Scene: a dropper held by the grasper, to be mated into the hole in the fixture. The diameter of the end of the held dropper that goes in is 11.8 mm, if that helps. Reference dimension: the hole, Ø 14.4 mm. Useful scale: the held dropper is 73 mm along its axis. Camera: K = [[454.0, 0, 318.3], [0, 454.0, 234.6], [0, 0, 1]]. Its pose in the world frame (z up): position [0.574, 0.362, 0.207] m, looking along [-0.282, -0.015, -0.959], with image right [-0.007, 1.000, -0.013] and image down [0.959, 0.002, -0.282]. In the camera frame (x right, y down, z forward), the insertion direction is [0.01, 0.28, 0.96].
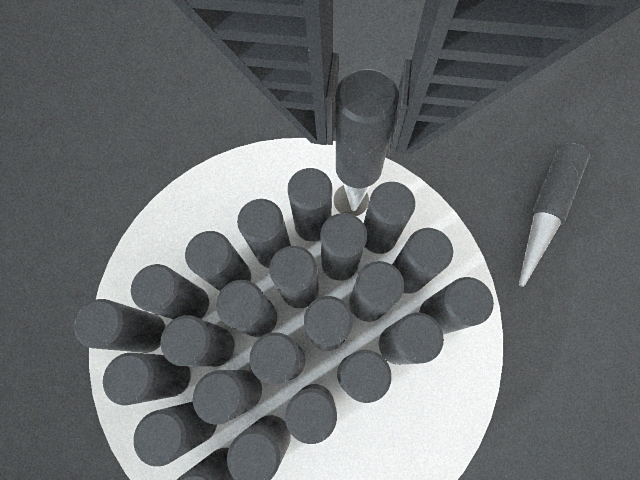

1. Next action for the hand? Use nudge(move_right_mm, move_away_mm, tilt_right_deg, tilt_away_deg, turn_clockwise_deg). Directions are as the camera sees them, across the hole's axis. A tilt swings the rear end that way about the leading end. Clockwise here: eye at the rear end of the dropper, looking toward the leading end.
nudge(-1.5, 6.4, 1, -1, 0)
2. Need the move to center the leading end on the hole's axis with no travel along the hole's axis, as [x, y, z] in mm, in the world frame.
[-6.6, -0.4, 0.0]
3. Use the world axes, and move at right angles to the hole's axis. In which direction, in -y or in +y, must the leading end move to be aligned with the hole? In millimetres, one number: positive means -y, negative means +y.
0.4
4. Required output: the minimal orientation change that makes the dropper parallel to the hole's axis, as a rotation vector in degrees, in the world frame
[-1, 1, 0]
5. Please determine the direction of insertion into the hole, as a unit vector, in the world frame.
[0.00, 0.00, -1.00]
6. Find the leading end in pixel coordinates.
(353, 208)
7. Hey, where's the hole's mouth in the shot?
(351, 199)
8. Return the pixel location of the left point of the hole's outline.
(333, 197)
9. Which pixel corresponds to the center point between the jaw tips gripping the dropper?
(363, 128)
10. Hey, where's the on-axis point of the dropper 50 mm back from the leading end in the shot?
(361, 143)
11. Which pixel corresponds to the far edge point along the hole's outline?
(354, 183)
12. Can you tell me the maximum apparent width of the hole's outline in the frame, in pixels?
36 px
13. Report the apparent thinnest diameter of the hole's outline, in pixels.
33 px
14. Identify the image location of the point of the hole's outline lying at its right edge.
(368, 202)
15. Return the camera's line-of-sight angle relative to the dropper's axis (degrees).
21°
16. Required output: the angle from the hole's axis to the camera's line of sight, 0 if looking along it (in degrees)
21°
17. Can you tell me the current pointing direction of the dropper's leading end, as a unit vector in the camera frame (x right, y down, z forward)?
[0.03, 0.29, 0.96]
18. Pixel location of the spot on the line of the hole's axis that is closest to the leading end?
(352, 191)
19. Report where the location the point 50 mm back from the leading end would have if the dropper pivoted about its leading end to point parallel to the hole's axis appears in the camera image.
(365, 145)
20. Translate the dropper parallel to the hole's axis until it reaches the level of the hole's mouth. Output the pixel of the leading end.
(352, 215)
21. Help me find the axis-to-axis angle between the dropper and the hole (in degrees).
1°
